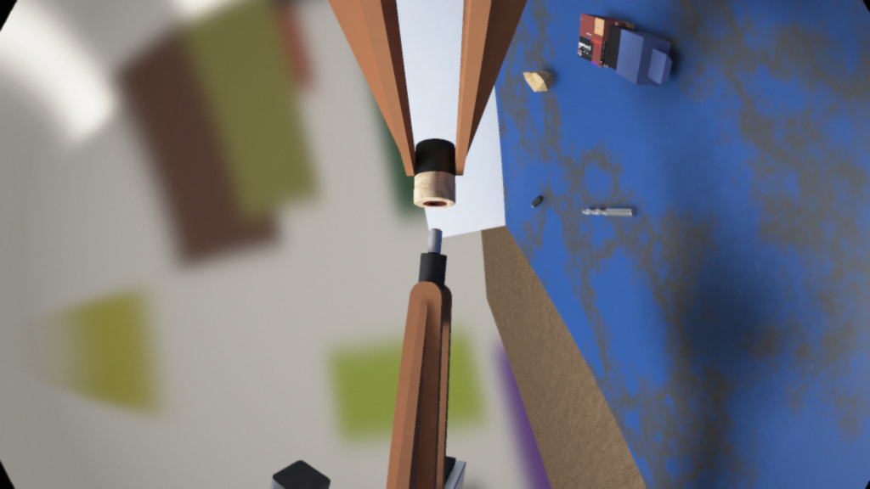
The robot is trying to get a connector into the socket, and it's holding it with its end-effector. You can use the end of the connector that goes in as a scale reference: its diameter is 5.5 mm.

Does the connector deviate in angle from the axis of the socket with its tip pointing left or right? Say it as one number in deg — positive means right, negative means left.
4.6
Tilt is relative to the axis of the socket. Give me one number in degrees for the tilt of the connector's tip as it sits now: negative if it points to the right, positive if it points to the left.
-4.6°
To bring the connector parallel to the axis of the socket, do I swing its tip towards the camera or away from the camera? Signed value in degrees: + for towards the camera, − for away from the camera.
1.5
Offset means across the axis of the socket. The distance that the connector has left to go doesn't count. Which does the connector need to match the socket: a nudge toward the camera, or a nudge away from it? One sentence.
It needs a nudge away from the camera.
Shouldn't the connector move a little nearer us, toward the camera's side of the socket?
No
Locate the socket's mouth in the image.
(434, 203)
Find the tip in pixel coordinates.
(436, 229)
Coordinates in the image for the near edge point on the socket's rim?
(434, 202)
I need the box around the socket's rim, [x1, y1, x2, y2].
[428, 202, 441, 205]
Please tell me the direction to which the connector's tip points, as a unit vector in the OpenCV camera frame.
[0.08, -0.99, 0.14]
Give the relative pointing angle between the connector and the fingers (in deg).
0.0°
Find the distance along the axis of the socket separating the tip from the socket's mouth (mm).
12.1 mm
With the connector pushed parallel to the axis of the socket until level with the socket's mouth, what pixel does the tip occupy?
(436, 201)
